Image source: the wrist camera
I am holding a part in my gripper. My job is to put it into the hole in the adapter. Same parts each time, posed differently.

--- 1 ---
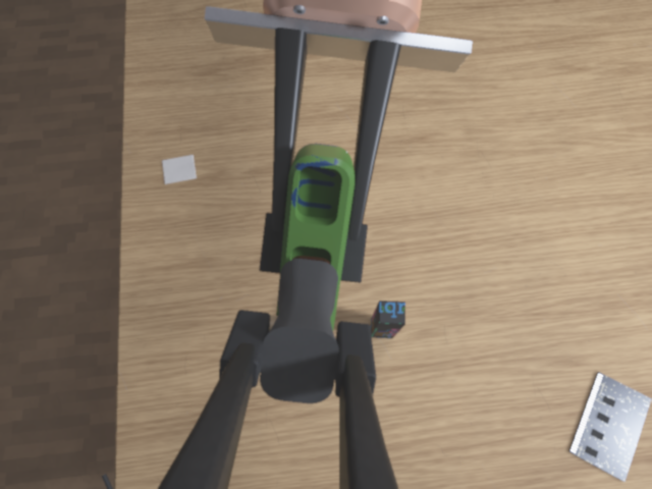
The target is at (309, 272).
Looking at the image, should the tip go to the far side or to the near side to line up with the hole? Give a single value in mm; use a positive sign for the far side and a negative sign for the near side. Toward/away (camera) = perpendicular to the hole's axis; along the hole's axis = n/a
-0.3

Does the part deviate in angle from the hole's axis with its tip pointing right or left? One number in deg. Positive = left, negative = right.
0

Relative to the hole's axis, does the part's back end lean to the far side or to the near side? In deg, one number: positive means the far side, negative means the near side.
0

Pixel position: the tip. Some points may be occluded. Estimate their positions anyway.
(308, 280)

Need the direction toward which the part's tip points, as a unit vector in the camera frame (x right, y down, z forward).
[0.02, -0.37, 0.93]

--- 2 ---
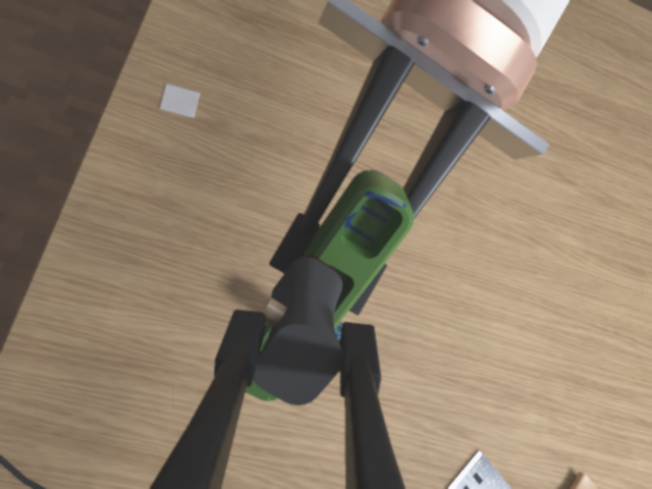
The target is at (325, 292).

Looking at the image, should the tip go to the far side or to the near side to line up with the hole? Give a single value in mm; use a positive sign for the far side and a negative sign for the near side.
4.5

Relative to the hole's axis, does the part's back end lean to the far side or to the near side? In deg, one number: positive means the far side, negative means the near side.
-2

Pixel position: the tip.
(307, 281)

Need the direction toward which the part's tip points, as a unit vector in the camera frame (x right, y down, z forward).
[0.02, -0.37, 0.93]

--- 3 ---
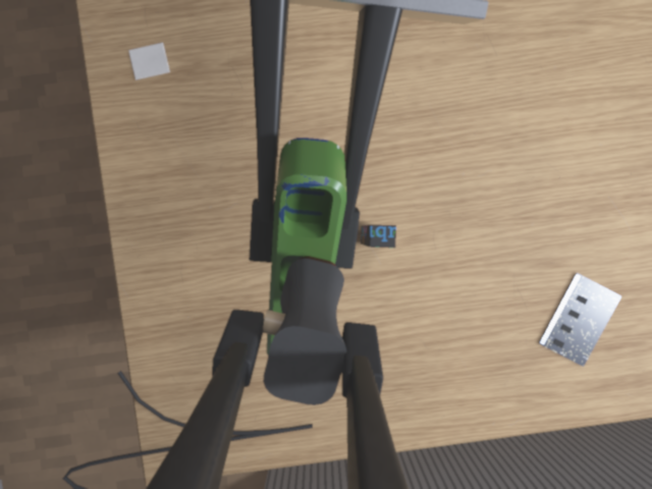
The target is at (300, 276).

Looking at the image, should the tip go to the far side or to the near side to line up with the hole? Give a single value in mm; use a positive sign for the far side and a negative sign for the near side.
1.3

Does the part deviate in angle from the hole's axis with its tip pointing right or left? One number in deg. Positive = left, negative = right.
-2

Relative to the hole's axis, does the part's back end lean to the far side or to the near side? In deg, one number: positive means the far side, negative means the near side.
-20

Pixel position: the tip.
(312, 281)

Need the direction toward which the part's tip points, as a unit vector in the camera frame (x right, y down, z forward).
[0.02, -0.37, 0.93]

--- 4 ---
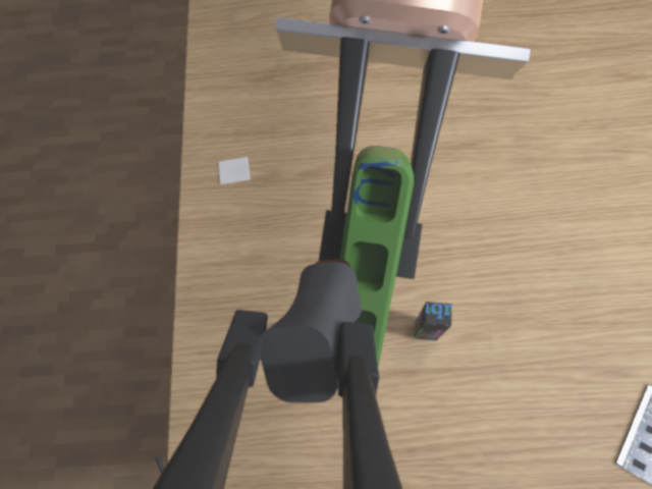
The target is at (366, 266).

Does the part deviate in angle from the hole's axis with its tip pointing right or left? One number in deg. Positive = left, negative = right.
-6

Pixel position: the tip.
(334, 284)

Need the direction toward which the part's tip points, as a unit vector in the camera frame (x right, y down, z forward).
[0.21, -0.35, 0.91]

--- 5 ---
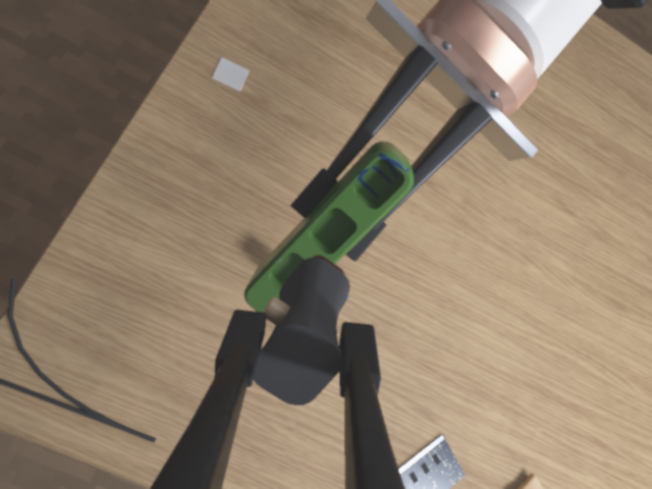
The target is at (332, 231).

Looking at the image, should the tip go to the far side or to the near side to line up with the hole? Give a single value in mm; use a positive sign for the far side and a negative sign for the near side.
-2.1

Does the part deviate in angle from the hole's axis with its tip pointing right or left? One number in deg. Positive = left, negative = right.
1

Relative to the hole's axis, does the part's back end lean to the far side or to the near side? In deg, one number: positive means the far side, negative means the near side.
0

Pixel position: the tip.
(316, 281)

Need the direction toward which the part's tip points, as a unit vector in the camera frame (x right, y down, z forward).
[0.09, -0.37, 0.92]

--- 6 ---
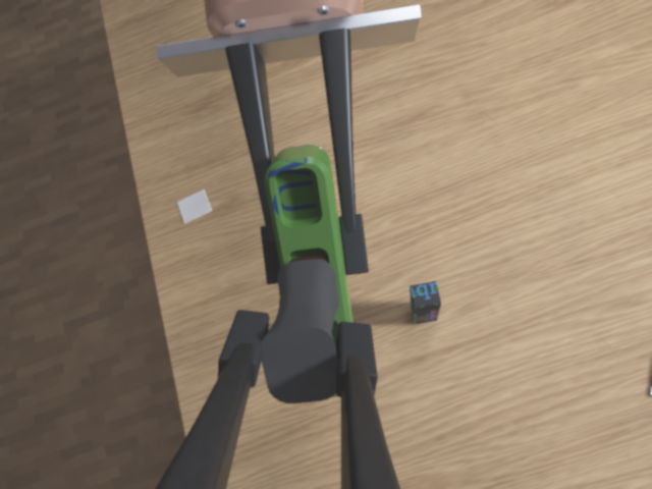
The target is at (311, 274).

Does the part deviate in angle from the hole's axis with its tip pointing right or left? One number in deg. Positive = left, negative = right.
0

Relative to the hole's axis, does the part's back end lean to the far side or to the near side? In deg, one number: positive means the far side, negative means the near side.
0

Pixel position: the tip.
(309, 281)

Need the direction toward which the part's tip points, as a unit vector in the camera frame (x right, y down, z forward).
[0.02, -0.37, 0.93]

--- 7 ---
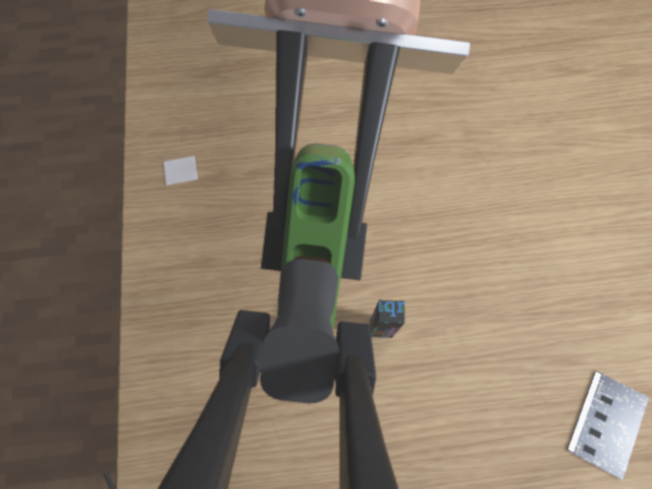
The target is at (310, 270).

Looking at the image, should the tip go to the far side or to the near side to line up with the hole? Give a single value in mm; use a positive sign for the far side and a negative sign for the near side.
0.0

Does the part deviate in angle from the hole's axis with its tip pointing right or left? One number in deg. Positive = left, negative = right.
0

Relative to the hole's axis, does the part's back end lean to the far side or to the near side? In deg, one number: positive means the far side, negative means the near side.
0

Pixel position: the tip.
(308, 281)

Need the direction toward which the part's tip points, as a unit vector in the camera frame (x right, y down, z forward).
[0.02, -0.37, 0.93]

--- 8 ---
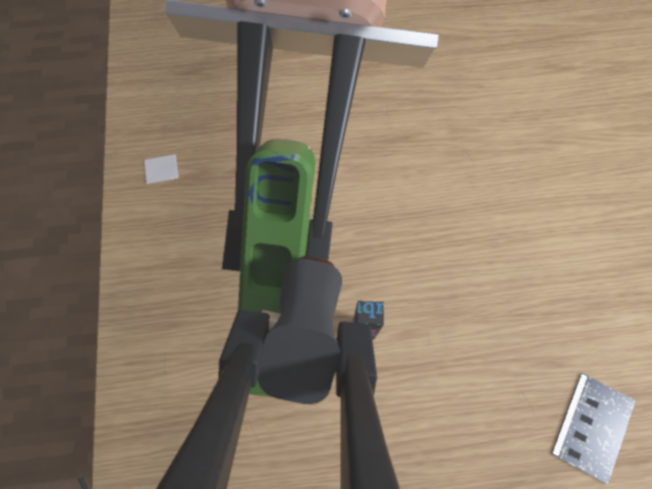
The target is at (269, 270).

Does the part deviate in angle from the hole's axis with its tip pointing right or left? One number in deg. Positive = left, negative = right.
-2

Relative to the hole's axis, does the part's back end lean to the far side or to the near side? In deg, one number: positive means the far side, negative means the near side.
0

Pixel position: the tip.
(312, 282)

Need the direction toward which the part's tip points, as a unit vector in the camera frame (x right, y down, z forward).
[0.05, -0.36, 0.93]
